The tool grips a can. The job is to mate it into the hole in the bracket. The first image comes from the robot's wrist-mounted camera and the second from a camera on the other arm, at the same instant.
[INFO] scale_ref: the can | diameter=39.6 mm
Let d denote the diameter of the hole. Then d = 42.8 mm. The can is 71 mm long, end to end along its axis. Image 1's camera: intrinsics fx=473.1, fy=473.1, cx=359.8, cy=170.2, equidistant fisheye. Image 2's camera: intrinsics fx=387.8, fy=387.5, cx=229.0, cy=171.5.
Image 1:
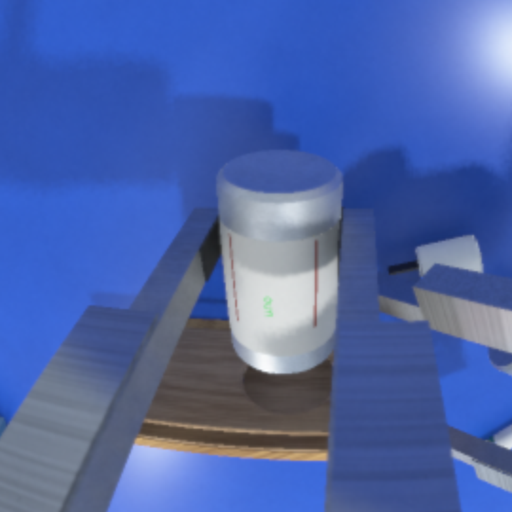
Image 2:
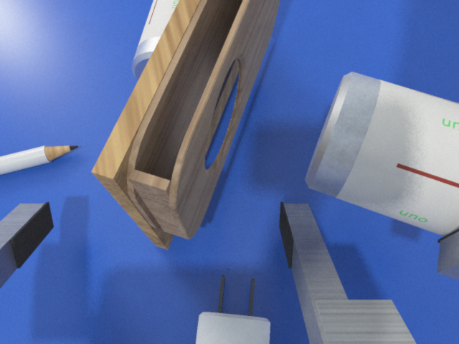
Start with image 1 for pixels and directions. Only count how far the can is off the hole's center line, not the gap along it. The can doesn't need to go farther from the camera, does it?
Yes, it does.

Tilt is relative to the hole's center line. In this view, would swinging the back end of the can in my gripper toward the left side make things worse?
No
